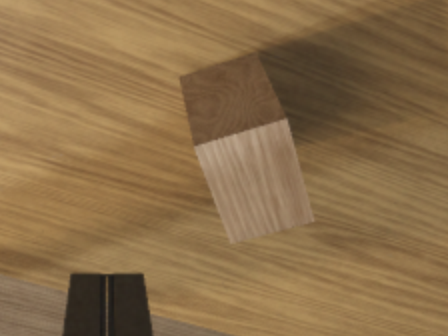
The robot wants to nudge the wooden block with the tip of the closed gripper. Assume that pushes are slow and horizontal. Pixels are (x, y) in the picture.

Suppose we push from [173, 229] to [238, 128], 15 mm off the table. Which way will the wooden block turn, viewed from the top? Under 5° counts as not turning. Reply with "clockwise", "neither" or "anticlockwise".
anticlockwise
